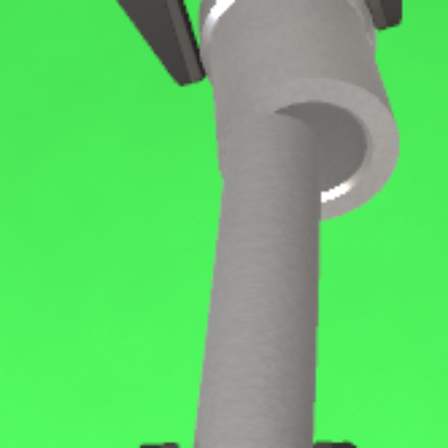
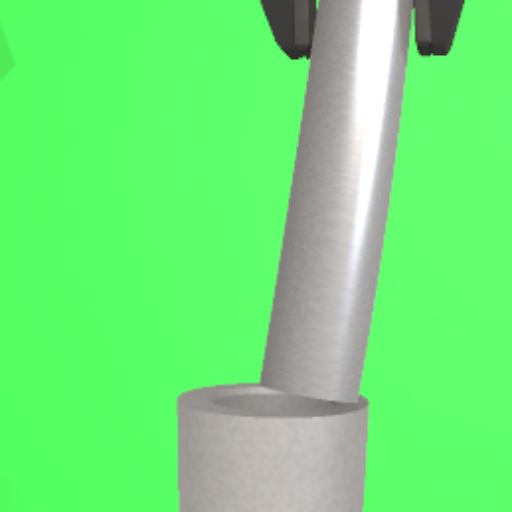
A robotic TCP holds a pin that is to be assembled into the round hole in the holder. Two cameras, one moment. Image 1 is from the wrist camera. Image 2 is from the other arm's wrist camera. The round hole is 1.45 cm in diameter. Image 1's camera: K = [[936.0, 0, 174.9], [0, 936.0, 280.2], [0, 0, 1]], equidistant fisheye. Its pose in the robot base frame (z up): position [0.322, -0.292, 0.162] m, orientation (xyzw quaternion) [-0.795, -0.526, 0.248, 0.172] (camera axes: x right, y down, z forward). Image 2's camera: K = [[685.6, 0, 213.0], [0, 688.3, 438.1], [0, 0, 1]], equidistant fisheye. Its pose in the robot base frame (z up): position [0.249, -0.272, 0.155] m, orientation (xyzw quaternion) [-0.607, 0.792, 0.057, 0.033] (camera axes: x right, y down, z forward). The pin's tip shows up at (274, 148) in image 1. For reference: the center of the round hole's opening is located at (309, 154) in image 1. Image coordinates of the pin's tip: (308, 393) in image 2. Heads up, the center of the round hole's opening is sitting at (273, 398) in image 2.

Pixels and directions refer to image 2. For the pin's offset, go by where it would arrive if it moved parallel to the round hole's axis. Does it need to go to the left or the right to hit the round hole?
left
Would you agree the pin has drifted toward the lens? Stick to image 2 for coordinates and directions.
Yes
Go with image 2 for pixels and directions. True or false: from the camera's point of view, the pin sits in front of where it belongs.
True
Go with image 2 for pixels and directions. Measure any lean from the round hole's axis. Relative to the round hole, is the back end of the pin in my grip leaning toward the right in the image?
Yes
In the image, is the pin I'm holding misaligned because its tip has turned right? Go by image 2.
No
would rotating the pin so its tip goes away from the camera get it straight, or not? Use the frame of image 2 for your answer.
yes
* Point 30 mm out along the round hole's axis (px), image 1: (342, 339)
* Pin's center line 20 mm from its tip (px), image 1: (265, 280)
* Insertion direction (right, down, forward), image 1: [-0.01, -0.72, 0.70]
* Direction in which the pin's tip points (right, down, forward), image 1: [0.11, -0.80, 0.59]
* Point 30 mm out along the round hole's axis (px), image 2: (275, 142)
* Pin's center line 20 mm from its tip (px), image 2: (336, 220)
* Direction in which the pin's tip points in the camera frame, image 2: [-0.16, 0.98, 0.16]
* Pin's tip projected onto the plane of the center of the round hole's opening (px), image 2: (308, 403)
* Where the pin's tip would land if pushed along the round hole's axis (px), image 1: (273, 142)
